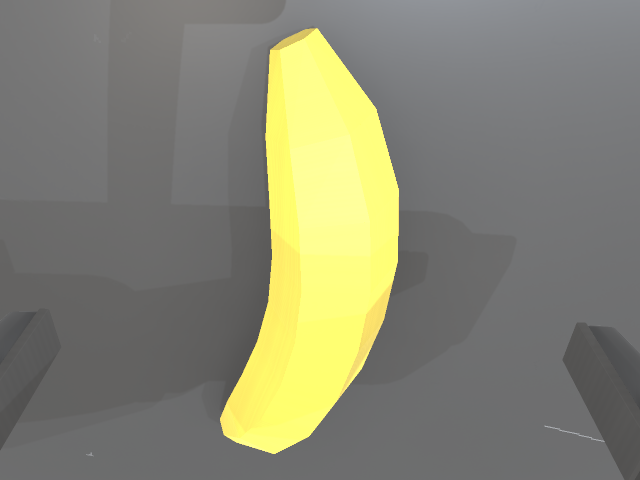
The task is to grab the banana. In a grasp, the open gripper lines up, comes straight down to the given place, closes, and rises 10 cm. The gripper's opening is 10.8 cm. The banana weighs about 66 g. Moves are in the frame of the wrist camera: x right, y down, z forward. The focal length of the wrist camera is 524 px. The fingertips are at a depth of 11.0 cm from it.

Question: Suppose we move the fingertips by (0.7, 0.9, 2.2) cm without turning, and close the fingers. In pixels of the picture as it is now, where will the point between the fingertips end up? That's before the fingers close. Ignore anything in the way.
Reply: (340, 352)

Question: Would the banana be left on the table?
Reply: Yes.
